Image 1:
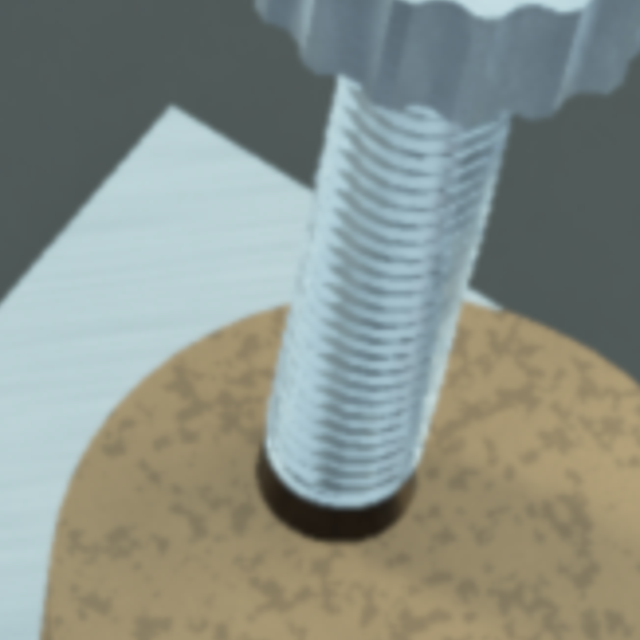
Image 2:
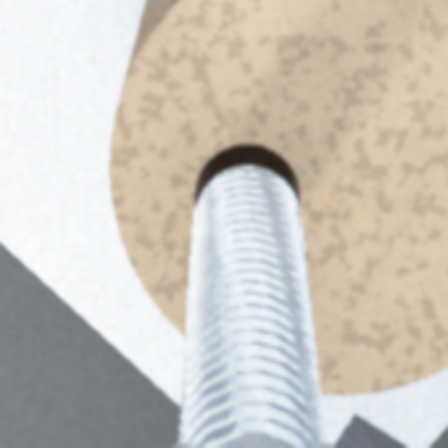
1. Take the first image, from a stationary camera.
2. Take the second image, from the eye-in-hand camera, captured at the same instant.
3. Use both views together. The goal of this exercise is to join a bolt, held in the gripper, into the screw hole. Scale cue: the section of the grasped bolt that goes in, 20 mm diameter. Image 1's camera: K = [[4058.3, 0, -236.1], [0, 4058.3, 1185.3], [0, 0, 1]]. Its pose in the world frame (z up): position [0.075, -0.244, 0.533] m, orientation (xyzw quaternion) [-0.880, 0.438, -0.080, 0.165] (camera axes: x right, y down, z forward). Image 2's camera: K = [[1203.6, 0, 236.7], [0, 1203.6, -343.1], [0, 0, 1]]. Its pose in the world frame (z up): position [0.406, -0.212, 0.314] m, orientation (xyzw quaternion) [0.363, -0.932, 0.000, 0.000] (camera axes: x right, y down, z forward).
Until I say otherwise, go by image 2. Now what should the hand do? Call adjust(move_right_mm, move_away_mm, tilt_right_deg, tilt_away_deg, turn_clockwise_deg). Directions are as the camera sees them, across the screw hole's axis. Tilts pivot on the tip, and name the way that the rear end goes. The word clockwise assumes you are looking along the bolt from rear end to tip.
adjust(0.0, -0.3, 0, 0, 0)
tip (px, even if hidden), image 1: (341, 443)
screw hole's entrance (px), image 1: (336, 474)
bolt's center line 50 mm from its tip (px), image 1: (397, 210)
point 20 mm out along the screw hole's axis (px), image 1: (357, 388)
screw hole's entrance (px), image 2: (247, 196)
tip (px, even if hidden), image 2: (247, 216)
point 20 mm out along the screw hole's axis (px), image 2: (248, 247)
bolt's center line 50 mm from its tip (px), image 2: (250, 376)
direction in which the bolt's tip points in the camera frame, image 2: [0.00, 0.00, 1.00]
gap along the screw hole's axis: 8 mm
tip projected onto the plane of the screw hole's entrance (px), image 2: (247, 198)
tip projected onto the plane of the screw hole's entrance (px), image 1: (334, 474)
